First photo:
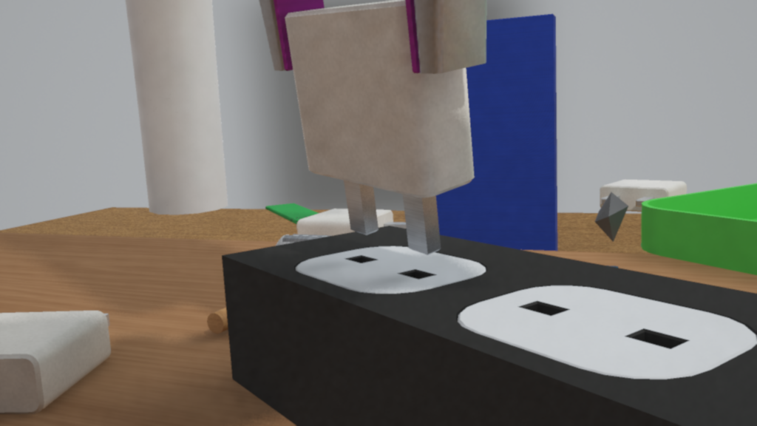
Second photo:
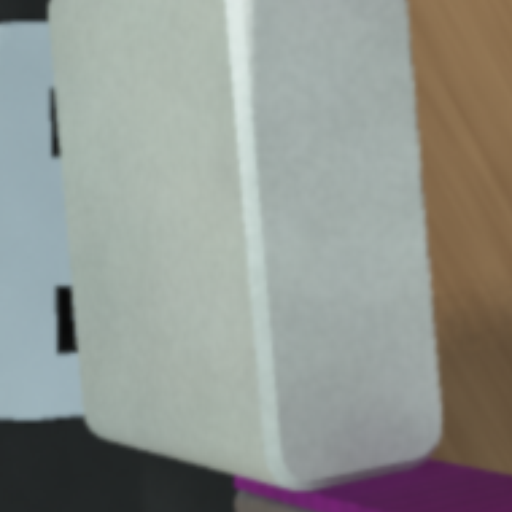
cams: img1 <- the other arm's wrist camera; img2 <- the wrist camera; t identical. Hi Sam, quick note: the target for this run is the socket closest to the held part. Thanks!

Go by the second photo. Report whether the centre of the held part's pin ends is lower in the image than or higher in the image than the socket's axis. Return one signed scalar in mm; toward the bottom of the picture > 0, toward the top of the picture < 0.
-1
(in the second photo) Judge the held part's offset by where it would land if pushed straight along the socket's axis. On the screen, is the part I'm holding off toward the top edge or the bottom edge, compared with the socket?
top
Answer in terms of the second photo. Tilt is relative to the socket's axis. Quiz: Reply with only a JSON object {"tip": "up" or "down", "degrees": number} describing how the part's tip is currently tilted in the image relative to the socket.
{"tip": "down", "degrees": 5.3}
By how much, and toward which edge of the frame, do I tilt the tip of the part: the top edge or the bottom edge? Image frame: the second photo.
5.3° toward the top edge
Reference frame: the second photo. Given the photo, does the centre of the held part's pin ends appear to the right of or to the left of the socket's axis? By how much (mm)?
Left, 1 mm
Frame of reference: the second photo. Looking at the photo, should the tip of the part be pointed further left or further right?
It should be pointed further right.
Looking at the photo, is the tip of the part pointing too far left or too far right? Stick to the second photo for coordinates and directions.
It's pointing too far left.
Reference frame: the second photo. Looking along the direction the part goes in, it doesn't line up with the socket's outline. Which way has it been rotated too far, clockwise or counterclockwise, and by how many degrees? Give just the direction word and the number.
counterclockwise 2.1
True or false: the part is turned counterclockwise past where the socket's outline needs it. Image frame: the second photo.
True
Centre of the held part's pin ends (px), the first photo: [393, 240]
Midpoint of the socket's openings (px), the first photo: [387, 266]
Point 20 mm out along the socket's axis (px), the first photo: [383, 182]
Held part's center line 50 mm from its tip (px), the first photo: [366, 21]
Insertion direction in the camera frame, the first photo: [0.05, 0.99, 0.15]
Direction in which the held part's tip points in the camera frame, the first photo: [0.12, 0.94, 0.31]
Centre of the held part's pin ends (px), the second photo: [81, 212]
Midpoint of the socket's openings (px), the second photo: [77, 221]
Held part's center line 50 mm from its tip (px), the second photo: [318, 192]
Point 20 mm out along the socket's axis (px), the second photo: [122, 235]
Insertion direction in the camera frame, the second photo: [-0.39, -0.07, 0.92]
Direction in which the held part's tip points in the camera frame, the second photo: [-0.53, 0.03, 0.85]
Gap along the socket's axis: 6 mm
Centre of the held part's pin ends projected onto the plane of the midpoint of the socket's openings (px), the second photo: [68, 208]
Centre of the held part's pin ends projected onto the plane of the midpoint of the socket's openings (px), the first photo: [394, 266]
